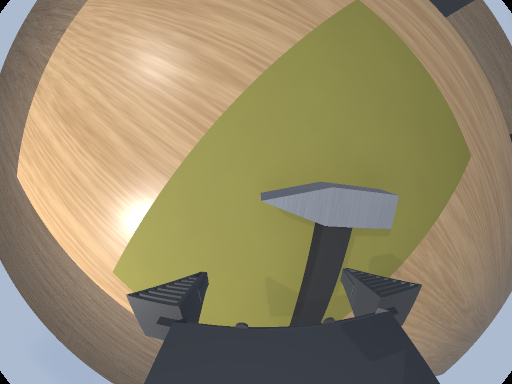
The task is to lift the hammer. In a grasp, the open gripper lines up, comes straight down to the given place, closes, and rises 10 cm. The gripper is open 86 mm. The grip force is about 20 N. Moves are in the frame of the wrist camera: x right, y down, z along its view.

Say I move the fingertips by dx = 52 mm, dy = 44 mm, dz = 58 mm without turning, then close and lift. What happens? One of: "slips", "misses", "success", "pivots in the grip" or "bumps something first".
pivots in the grip
